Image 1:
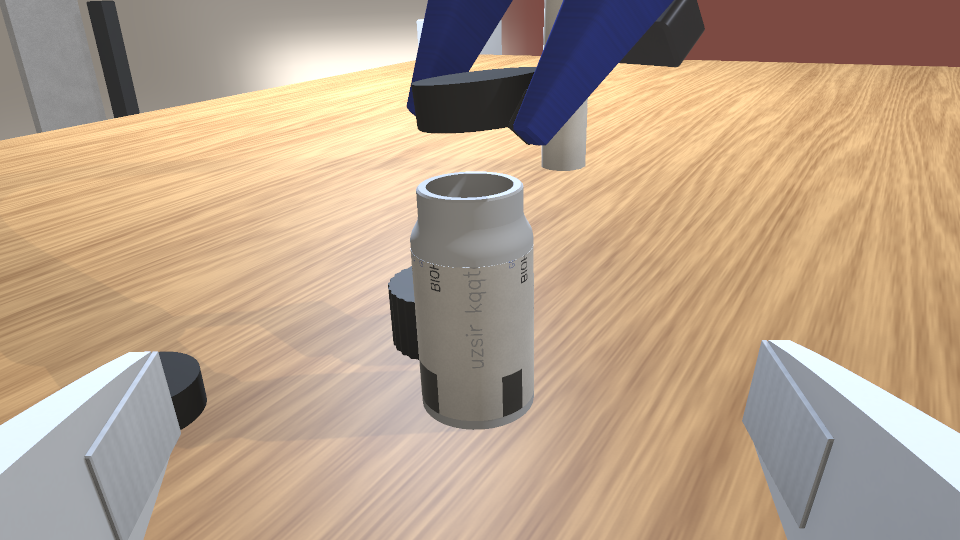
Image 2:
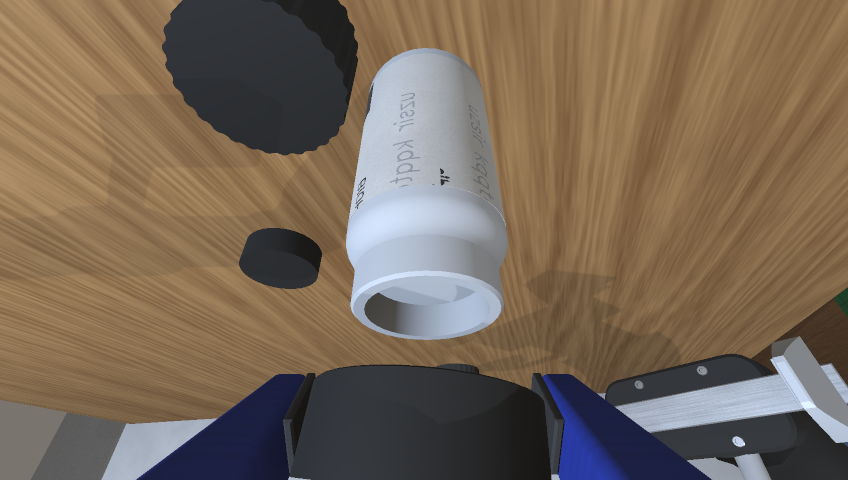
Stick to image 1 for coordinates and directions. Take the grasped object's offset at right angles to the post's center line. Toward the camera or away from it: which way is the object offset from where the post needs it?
Away
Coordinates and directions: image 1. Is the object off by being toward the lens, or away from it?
Away from the lens, 5 mm.
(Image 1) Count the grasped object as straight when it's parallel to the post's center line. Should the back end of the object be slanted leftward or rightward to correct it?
It should be slanted rightward.
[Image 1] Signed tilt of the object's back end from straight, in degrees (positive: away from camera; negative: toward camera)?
+3°
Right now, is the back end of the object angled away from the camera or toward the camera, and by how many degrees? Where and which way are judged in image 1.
Away from the camera, 3 degrees
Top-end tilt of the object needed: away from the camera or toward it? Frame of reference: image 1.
The top end needs tilting 3° toward the camera.
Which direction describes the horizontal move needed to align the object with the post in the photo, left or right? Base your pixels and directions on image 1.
Left
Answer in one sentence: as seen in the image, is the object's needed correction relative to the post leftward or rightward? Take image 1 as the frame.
Its needed correction is leftward.
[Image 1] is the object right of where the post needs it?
yes
